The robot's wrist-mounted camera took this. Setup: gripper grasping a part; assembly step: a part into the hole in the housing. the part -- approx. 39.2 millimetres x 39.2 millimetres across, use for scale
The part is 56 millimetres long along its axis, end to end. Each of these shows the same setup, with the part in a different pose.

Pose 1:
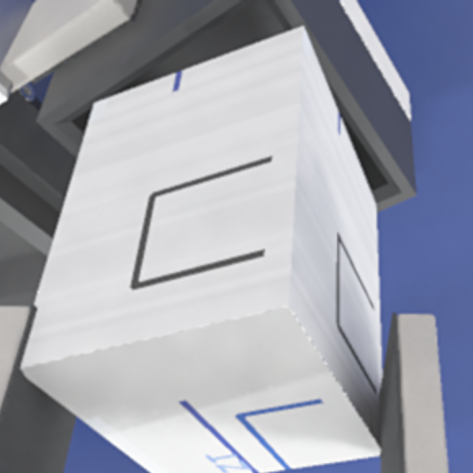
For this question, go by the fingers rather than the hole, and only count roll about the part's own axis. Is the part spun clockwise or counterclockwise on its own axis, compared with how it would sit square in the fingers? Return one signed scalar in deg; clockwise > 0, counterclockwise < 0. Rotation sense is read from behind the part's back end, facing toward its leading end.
-21
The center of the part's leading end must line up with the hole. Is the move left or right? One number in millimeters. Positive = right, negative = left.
-1.8
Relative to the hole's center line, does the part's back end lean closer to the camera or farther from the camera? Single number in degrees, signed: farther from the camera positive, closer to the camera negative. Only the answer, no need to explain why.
0
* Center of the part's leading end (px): (244, 157)
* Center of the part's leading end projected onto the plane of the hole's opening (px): (248, 127)

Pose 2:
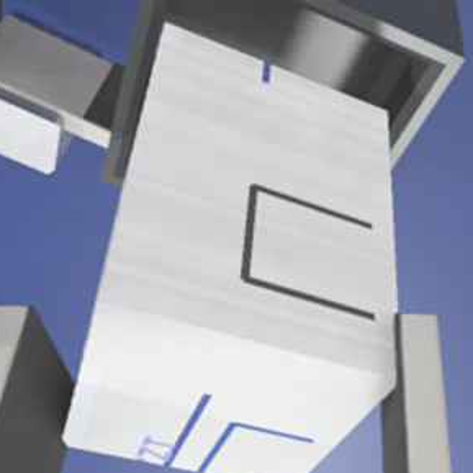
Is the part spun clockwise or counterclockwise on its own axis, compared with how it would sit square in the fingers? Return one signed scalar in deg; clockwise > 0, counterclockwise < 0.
23
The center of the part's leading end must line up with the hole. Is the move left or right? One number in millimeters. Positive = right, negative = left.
3.4
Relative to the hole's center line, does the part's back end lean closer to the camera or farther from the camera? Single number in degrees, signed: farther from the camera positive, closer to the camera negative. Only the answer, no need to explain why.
0
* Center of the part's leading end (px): (244, 157)
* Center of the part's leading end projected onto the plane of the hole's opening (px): (248, 123)
